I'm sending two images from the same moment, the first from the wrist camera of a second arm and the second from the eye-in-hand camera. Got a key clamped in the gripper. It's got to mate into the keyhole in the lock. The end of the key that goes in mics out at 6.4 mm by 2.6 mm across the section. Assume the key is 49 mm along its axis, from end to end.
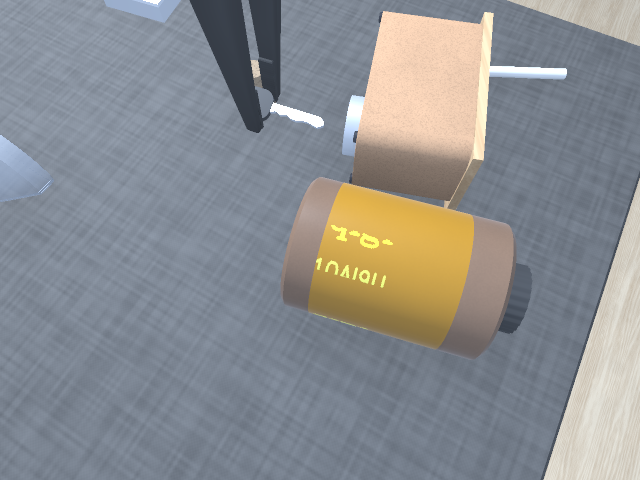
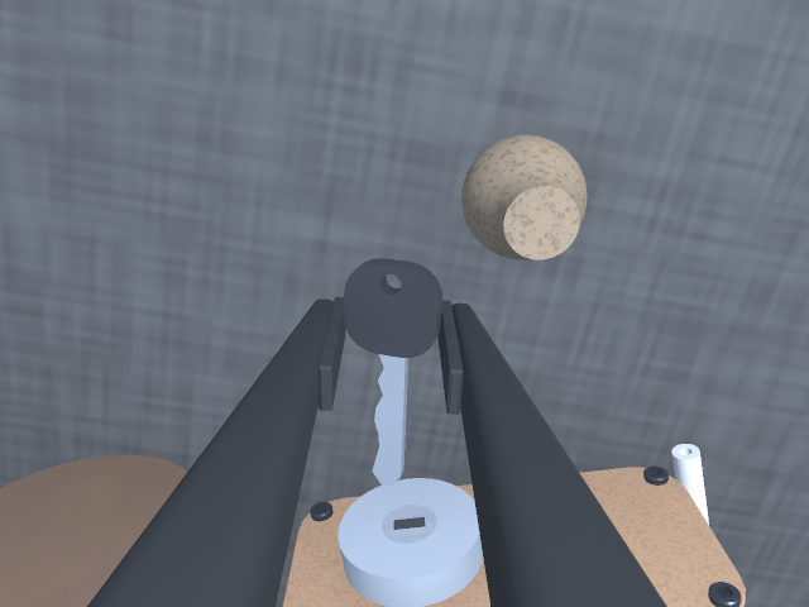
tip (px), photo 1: (323, 124)
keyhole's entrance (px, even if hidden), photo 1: (347, 125)
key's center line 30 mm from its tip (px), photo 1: (273, 109)
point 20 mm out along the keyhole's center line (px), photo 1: (311, 119)
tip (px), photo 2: (387, 482)
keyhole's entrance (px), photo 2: (409, 523)
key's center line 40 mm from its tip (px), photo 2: (392, 310)
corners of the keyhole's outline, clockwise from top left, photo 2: (393, 520), (424, 516), (425, 526), (393, 530)
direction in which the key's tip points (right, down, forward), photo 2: [-0.03, 0.92, 0.39]
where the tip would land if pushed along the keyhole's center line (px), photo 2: (395, 528)
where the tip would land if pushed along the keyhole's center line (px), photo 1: (346, 128)
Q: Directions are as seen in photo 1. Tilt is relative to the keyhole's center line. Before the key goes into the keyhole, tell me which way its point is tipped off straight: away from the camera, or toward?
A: Toward
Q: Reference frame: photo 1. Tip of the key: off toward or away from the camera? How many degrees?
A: Toward, 5°
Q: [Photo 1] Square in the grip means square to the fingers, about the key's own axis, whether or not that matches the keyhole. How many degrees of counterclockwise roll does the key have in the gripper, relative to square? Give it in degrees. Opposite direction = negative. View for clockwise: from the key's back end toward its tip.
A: -16
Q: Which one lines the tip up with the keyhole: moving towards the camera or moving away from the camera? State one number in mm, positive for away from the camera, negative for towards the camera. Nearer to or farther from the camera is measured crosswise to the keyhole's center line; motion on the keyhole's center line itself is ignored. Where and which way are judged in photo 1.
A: 3
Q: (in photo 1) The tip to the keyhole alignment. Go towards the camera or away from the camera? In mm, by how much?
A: away, 3 mm
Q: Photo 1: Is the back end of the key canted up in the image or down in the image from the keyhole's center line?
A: up
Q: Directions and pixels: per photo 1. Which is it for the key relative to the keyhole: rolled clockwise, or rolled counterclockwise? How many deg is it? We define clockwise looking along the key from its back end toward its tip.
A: clockwise, 16°
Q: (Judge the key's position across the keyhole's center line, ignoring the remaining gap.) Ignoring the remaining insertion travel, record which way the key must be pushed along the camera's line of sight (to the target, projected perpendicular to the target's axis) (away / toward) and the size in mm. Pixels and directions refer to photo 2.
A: Away, 1 mm
